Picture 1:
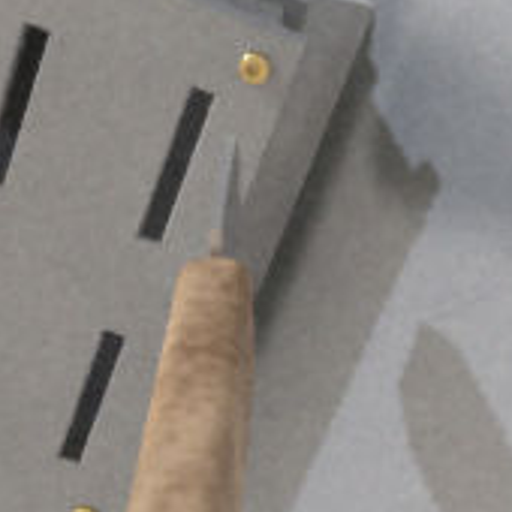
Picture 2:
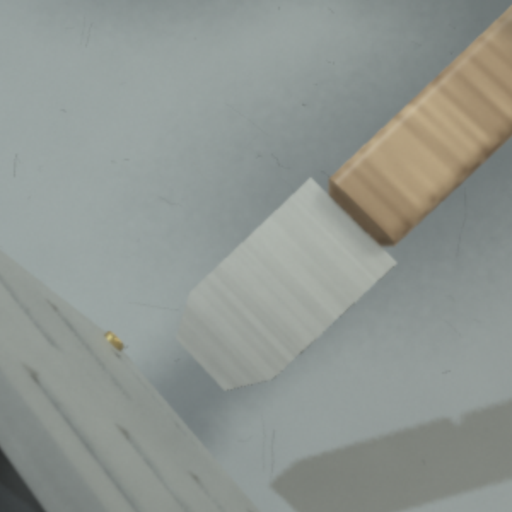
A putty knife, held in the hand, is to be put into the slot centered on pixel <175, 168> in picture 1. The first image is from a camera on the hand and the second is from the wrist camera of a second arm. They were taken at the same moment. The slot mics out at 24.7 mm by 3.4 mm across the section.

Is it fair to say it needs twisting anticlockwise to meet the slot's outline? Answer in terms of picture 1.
No
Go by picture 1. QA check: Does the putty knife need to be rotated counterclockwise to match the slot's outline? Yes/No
No
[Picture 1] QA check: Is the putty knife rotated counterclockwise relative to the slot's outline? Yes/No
Yes
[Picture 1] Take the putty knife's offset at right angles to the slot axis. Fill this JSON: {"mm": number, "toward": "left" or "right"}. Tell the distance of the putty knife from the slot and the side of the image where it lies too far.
{"mm": 9.4, "toward": "right"}
